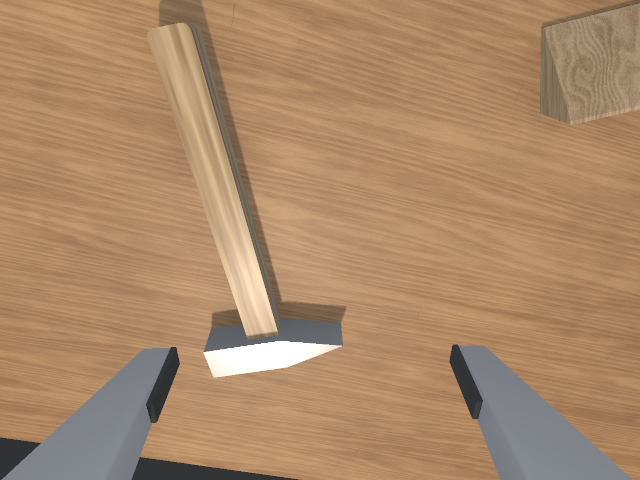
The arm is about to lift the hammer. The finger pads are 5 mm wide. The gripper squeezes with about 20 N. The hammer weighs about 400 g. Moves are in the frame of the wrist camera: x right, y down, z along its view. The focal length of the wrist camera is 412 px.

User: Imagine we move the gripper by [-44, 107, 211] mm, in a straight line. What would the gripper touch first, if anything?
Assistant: Nothing
